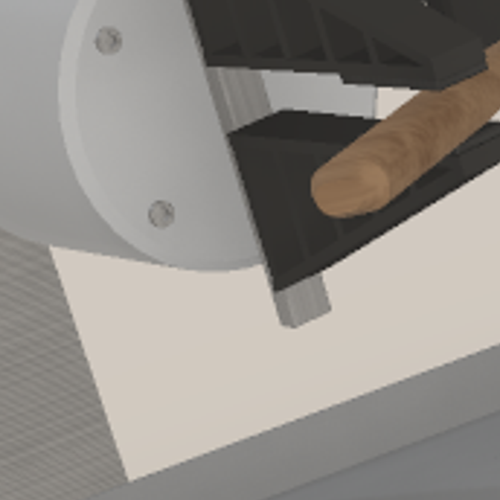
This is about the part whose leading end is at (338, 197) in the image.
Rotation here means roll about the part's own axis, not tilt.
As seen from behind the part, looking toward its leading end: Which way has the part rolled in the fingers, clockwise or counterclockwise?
Clockwise
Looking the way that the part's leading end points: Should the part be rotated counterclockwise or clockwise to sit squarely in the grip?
Counterclockwise
